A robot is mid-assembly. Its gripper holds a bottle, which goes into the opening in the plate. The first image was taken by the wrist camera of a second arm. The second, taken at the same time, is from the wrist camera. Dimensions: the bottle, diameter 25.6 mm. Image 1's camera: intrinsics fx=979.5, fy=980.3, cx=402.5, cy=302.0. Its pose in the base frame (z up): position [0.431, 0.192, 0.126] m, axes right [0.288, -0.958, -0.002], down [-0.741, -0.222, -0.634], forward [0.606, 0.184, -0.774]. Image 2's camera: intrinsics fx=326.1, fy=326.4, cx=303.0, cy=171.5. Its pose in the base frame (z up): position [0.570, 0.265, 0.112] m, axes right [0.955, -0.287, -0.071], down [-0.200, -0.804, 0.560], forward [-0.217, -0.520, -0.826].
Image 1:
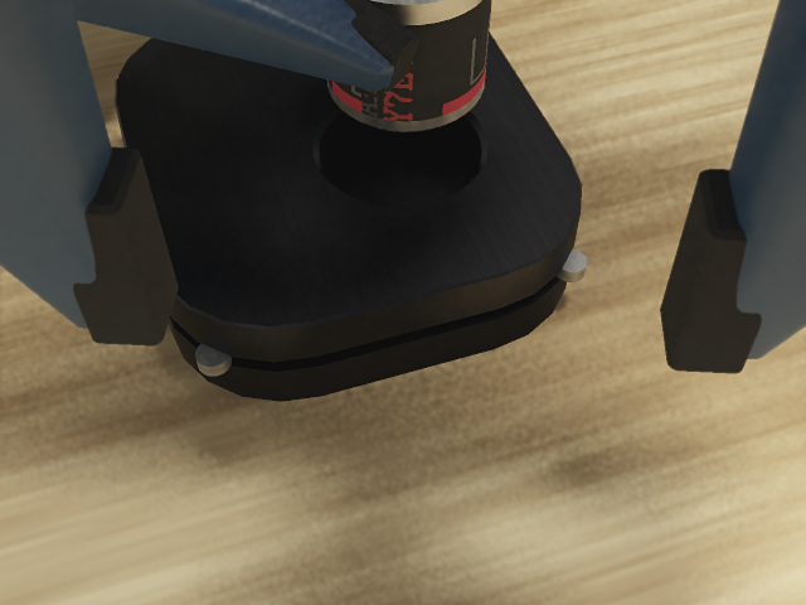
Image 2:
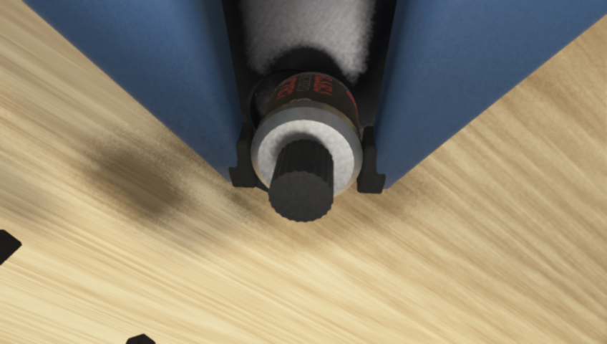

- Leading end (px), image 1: (405, 87)
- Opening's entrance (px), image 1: (400, 143)
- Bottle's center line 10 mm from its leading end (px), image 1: (406, 37)
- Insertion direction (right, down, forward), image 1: [0.00, 0.63, 0.77]
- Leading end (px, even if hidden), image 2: (312, 113)
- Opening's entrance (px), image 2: (291, 115)
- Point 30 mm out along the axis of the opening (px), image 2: (279, 168)
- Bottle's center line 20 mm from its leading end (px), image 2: (307, 148)
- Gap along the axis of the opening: 6 mm
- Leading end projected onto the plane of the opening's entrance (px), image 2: (313, 106)
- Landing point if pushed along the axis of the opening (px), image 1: (405, 114)

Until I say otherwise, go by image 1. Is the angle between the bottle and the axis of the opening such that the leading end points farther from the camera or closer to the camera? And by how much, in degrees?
1° farther

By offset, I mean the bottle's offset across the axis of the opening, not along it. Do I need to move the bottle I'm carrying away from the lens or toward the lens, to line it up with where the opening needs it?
I need to move it toward the lens.

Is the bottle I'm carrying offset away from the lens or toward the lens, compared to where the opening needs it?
It's offset away from the lens.

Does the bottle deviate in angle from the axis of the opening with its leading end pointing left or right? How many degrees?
0°

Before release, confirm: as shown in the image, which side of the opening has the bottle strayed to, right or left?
Right

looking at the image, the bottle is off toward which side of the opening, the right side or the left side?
the right side
